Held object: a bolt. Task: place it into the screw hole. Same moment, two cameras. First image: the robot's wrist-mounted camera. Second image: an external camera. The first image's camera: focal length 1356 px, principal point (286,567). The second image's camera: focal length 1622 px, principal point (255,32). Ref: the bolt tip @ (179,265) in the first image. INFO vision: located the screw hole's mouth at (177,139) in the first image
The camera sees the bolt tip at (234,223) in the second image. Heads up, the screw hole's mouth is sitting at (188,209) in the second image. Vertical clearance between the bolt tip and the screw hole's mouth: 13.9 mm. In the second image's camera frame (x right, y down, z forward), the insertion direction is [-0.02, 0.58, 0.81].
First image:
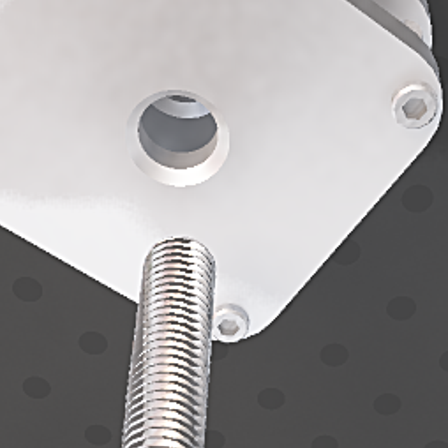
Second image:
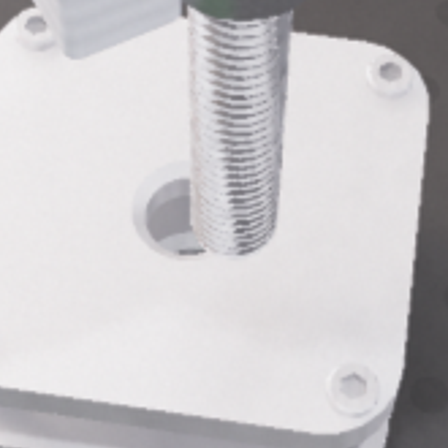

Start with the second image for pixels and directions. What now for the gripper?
Move the bolt 5.4 mm to the left and 9.7 mm away from the viewer. Then slide it straight in.
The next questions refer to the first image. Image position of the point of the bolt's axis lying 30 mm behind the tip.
(166,406)
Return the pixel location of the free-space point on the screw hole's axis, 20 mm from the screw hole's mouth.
(168,218)
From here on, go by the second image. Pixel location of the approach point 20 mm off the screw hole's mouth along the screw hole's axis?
(187,123)
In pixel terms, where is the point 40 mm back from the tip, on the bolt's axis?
(240,18)
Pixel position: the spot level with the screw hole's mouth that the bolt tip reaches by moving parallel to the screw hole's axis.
(233,279)
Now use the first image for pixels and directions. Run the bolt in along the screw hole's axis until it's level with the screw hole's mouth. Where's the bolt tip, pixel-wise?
(185,210)
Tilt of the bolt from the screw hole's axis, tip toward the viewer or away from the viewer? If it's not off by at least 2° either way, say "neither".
neither
